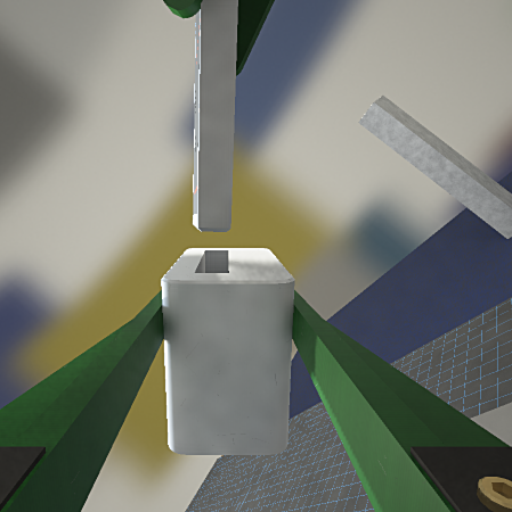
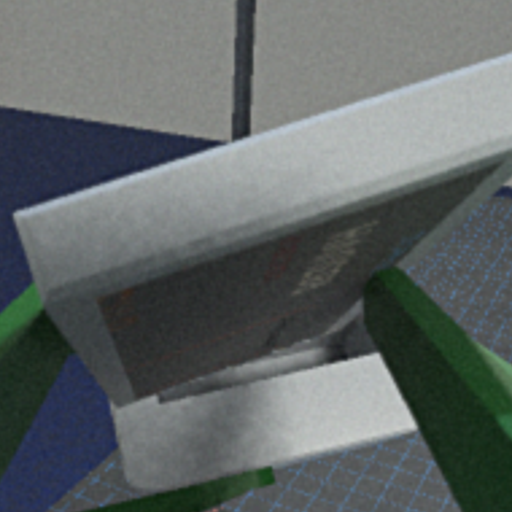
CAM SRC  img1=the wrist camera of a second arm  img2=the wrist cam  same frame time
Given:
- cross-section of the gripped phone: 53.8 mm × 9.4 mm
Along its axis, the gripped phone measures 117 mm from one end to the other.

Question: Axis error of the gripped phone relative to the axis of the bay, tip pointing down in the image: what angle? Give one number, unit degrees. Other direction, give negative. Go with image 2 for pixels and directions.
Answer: -1.1
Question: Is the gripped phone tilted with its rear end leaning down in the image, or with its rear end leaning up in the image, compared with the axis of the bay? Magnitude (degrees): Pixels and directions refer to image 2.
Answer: Down, 1.1 degrees
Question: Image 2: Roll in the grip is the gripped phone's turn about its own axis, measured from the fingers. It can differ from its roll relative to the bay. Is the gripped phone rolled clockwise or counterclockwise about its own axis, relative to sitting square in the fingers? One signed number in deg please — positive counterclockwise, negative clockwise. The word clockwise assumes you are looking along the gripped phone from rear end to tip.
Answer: 20.7
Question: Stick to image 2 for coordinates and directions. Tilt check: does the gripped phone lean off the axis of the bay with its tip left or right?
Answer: Left
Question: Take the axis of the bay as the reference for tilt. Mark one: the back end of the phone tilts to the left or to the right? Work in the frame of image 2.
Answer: right
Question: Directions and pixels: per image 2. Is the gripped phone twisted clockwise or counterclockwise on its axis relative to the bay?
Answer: Counterclockwise
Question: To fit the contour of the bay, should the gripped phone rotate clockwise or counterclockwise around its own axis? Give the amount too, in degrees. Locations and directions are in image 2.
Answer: Clockwise, 6.8 degrees
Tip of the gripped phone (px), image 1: (208, 229)
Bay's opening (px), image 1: (214, 259)
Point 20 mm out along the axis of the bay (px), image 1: (214, 206)
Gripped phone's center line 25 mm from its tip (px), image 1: (209, 155)
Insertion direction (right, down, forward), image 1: [0.00, 0.97, 0.23]
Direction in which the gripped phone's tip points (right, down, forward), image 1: [-0.03, 0.98, 0.18]
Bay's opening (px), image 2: (265, 356)
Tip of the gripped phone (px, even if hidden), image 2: (223, 349)
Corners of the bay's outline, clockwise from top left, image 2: (149, 360), (369, 309), (381, 352), (158, 404)
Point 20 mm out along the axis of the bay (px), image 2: (270, 341)
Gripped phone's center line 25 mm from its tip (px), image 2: (230, 331)
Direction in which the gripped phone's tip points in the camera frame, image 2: [-0.05, 0.23, 0.97]
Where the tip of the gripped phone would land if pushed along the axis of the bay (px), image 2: (222, 358)
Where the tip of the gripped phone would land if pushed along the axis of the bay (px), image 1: (208, 263)
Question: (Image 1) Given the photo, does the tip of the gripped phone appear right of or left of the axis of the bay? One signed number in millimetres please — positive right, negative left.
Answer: -2.3
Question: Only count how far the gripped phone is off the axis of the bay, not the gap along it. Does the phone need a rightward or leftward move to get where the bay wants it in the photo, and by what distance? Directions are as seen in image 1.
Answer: Rightward, 2.3 mm
